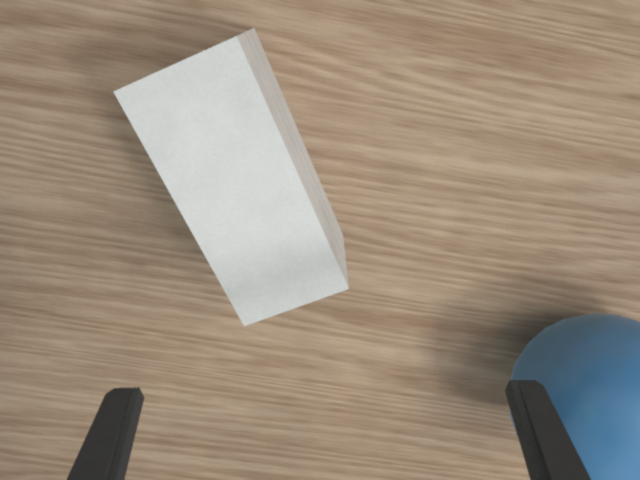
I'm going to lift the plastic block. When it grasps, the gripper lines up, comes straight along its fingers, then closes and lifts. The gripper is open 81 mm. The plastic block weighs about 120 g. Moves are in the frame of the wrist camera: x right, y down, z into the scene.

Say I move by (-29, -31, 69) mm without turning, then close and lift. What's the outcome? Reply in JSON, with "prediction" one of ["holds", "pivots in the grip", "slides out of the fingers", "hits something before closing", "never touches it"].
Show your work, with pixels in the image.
Open fingertips: (125, 248) and (354, 243)
Their height above the table: 20 mm
Way in: clear.
The fingers overlap it by 24 mm from their tips.
Width at the pads: 39 mm
Once gripped, the pads press on it about 5° from head-on.
Weight: about 120 g
Center of mass: (249, 176)
The pads can hold that.
Answer: {"prediction": "holds"}

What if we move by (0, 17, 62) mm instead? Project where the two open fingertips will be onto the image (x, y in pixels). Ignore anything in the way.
(203, 390) and (442, 385)
